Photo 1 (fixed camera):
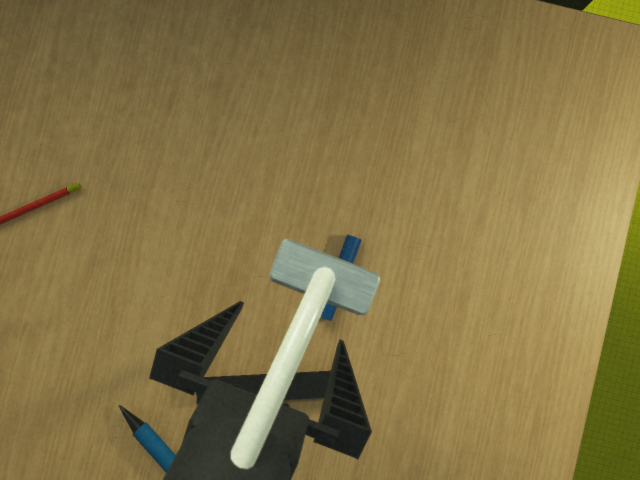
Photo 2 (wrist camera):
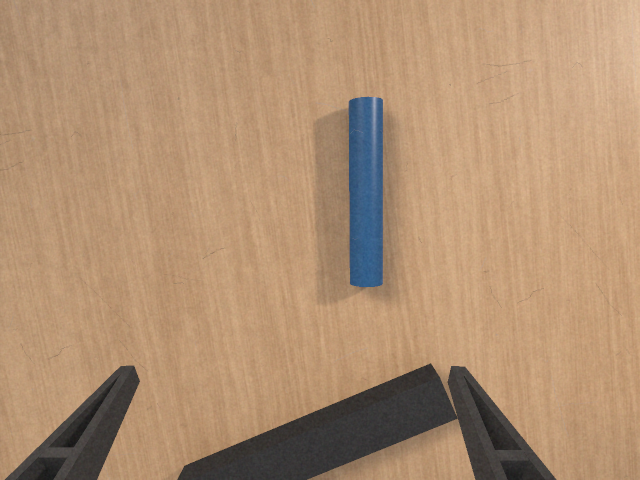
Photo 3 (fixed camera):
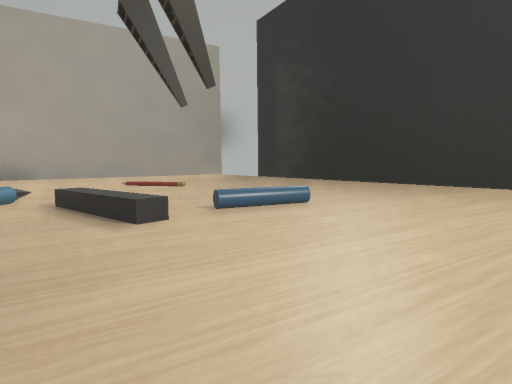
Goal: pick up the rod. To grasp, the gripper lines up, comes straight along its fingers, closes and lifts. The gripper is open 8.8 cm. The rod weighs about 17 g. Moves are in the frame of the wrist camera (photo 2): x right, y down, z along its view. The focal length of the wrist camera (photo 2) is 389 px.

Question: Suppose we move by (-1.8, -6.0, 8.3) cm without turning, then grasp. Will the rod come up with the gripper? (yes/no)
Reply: no

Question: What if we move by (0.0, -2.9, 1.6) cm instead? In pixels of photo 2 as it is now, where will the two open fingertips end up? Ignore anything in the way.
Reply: (159, 266) and (431, 265)

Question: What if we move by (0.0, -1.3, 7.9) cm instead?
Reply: (213, 291) and (395, 290)
